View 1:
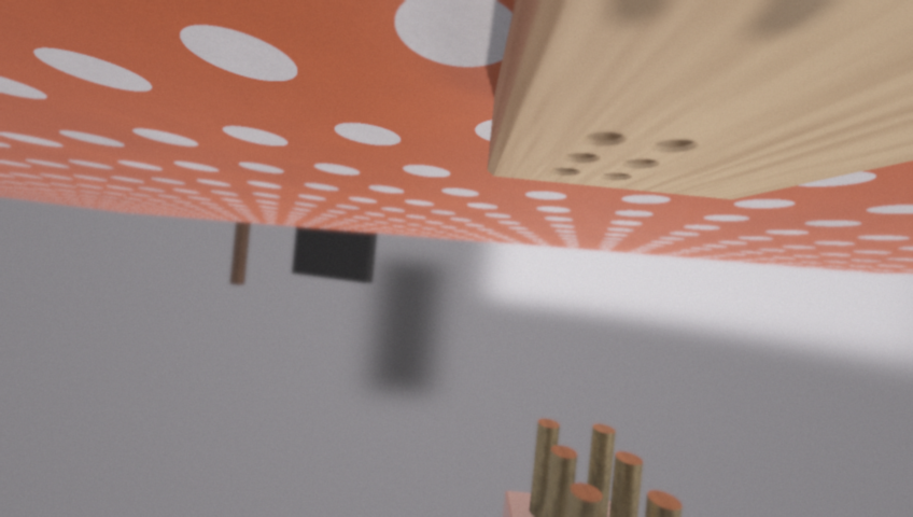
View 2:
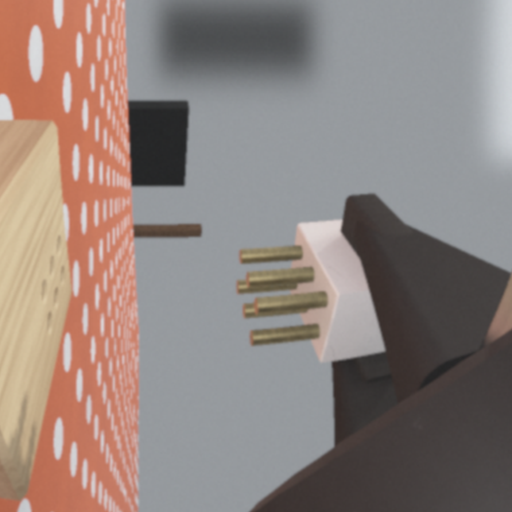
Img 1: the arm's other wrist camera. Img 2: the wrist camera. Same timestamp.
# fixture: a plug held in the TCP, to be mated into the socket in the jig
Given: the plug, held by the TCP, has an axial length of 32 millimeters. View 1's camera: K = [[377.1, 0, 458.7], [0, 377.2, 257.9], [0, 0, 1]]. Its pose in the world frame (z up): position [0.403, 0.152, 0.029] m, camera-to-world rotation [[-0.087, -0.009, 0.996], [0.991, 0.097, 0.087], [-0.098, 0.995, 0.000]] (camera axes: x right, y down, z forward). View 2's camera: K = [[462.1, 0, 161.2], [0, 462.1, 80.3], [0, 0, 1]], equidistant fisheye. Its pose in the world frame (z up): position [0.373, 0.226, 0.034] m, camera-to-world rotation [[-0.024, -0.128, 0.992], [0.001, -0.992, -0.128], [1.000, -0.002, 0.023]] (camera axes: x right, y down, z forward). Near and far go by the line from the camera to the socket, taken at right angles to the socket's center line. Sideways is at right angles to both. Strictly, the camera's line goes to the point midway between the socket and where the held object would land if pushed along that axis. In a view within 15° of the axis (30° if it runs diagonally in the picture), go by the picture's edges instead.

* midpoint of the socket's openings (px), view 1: [610, 161]
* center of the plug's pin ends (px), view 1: [596, 454]
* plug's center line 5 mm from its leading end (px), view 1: [592, 495]
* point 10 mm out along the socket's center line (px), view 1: [603, 234]
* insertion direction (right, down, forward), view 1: [0.10, -1.00, 0.00]
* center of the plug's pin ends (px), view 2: [245, 295]
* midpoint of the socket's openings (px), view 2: [54, 283]
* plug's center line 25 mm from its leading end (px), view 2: [363, 283]
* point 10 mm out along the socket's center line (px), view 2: [103, 284]
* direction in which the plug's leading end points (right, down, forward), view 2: [-1.00, 0.00, -0.02]
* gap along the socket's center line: 37.5 mm
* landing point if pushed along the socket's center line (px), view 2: [50, 296]
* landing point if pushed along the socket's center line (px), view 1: [626, 151]
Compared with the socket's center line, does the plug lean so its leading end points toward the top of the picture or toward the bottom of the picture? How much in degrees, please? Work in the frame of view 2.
0.0°
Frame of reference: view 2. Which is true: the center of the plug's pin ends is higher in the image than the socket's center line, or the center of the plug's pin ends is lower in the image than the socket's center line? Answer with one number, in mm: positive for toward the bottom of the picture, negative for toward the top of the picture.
+2.8
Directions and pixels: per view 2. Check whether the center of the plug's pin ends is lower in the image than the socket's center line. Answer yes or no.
yes
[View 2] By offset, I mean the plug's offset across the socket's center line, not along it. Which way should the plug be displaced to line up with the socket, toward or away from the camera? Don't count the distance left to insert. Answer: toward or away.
away
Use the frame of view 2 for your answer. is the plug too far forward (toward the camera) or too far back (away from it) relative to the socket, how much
too far forward, 3.6 mm
